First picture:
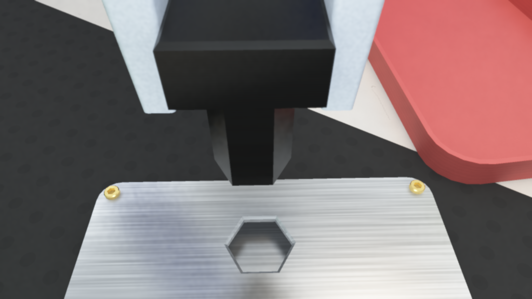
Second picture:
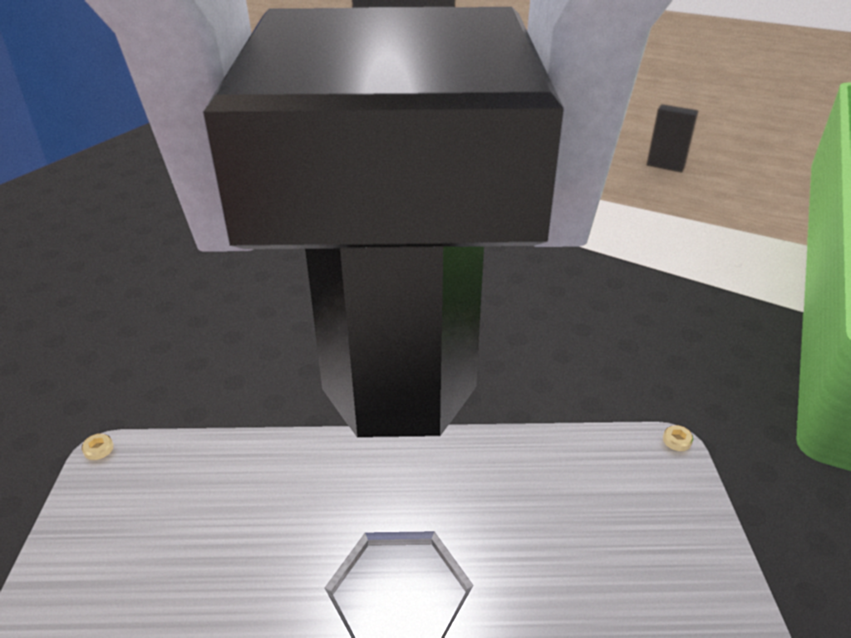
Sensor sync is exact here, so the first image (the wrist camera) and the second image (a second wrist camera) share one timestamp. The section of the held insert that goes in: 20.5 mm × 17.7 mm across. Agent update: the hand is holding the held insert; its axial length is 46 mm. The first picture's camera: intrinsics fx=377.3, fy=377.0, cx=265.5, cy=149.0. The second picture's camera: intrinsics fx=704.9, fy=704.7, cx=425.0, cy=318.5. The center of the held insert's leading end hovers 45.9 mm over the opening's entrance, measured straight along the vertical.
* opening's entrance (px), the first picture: (259, 242)
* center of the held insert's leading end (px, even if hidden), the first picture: (252, 161)
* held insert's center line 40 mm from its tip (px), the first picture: (247, 27)
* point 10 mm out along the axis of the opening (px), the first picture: (259, 228)
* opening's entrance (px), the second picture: (399, 586)
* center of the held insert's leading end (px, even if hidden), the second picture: (399, 394)
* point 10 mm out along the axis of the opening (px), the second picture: (397, 552)
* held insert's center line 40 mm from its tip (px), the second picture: (389, 101)
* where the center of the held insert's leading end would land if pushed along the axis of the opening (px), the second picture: (405, 587)
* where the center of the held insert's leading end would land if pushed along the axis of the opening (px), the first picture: (256, 242)
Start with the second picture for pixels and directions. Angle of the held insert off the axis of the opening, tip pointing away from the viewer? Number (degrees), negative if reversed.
0.0
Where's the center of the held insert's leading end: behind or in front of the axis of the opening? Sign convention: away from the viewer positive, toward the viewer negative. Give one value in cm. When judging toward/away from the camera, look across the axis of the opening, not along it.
-0.02
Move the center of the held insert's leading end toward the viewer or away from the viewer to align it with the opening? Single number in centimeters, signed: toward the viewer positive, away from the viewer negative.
-0.02
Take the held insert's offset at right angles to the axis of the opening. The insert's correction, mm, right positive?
-1.1 mm
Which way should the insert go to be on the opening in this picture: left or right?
left
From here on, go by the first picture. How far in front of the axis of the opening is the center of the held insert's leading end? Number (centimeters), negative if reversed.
-0.02
